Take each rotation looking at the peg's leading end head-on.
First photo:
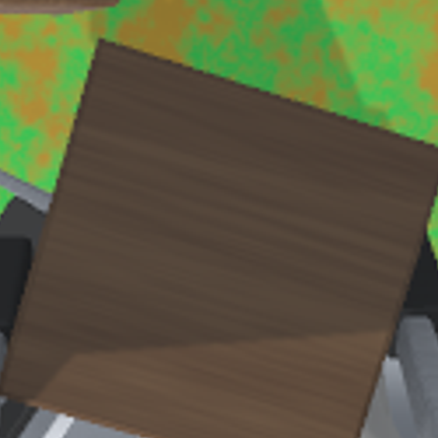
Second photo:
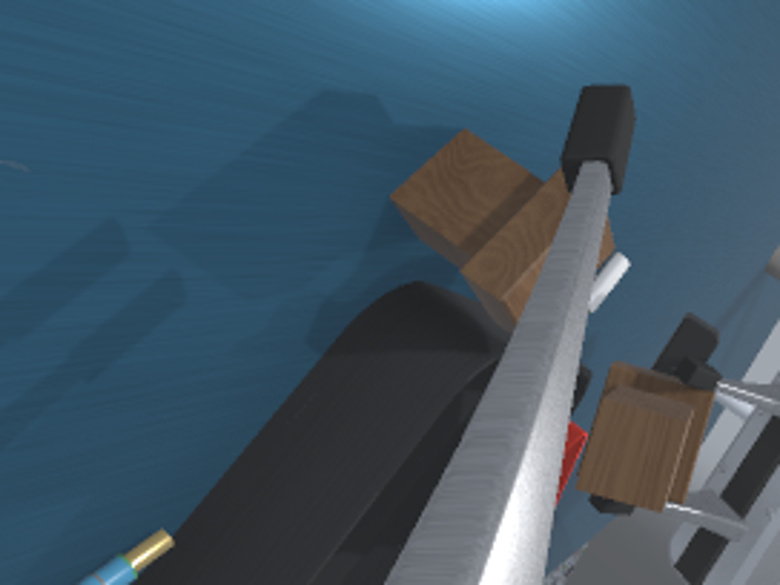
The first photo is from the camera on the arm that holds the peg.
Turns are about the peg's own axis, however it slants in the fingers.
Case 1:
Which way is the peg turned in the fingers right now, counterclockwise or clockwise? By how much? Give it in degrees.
counterclockwise, 19 degrees

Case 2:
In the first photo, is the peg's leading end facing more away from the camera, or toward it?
away
